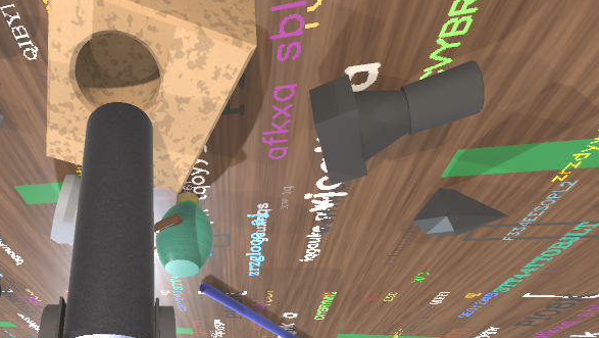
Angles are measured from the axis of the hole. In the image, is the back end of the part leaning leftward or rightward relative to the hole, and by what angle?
Rightward, 7°

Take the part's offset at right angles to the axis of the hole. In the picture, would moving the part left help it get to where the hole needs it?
Yes

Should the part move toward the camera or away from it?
toward

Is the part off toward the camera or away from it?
away

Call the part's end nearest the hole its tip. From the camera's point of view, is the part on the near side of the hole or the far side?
The far side.
